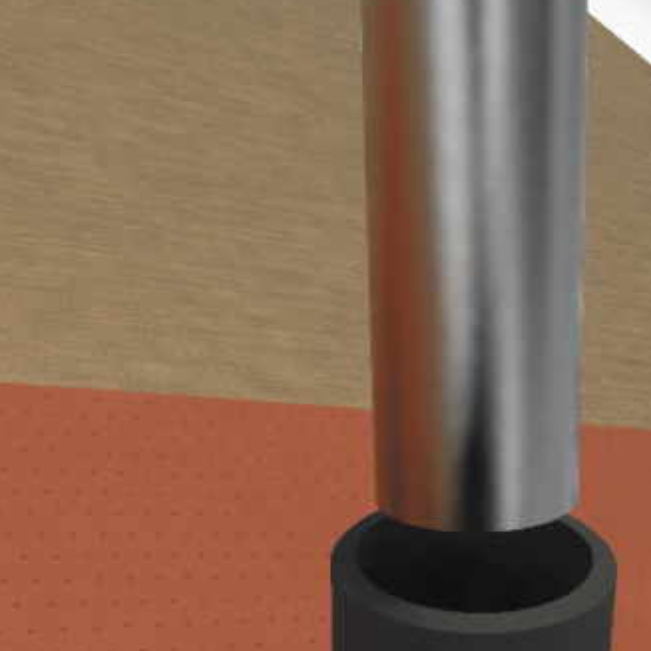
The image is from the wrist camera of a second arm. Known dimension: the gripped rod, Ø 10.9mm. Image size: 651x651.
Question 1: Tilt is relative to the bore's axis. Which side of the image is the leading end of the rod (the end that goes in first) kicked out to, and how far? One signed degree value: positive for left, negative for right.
-2.2°
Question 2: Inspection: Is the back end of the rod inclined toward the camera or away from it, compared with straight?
The back end is inclined 6.0° away from the camera.
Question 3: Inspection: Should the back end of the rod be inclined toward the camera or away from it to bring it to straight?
The back end should be inclined 6.0° toward the camera.
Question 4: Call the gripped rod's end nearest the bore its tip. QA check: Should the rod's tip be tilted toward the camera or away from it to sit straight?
The tip should be tilted 6.0° away from the camera.
